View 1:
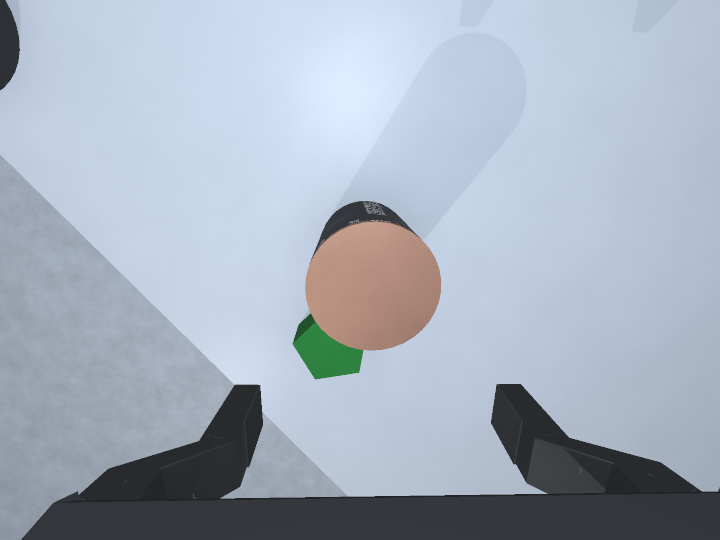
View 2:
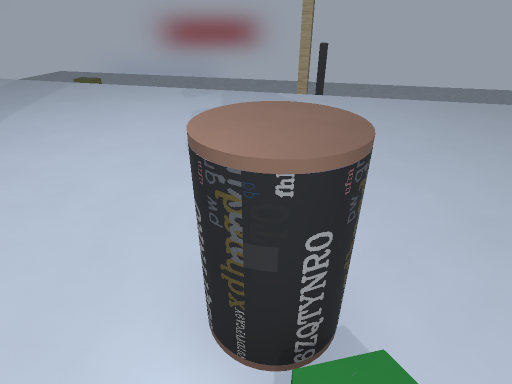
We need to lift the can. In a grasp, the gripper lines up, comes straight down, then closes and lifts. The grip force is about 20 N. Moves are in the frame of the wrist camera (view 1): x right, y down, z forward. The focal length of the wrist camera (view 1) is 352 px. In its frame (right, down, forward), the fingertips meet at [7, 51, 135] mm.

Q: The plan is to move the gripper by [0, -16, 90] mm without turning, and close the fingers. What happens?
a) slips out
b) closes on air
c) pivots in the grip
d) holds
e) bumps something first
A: a

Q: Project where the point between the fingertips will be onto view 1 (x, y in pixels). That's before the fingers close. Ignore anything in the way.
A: [370, 326]
